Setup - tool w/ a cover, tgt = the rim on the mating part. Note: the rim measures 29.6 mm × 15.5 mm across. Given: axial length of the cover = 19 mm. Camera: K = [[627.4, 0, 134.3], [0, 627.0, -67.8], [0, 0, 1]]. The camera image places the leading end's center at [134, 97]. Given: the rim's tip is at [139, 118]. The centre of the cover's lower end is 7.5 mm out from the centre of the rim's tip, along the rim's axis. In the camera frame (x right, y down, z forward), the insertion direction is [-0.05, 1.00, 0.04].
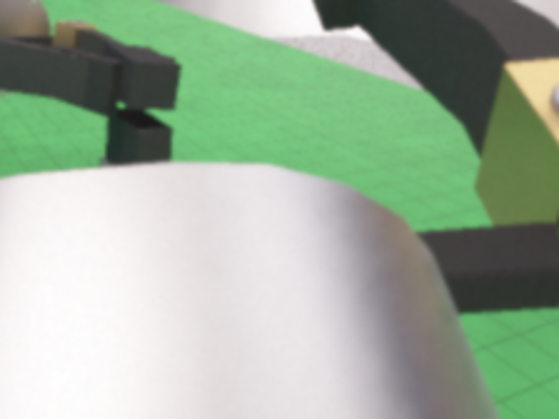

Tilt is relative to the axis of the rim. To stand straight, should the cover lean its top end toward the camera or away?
toward
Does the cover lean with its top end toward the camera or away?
away
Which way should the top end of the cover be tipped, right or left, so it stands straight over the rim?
It should be tipped left.
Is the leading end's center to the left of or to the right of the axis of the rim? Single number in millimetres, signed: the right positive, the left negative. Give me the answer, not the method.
-2.2
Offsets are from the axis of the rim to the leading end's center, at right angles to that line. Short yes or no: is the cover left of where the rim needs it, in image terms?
Yes
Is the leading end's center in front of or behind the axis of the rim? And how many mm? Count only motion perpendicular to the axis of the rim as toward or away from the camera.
Can't tell exactly from this view: probably between 4.0 mm in front and 10.0 mm behind. A closer look or another angle would help.
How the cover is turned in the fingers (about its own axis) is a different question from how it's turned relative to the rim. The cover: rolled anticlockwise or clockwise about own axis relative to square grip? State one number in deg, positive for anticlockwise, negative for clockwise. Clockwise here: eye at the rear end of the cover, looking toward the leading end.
-29
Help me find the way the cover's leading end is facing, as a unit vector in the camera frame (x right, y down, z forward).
[-0.16, 0.99, -0.01]
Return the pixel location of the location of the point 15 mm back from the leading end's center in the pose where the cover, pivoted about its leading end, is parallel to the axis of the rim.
[136, 62]
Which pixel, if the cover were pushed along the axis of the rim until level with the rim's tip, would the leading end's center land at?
[133, 114]
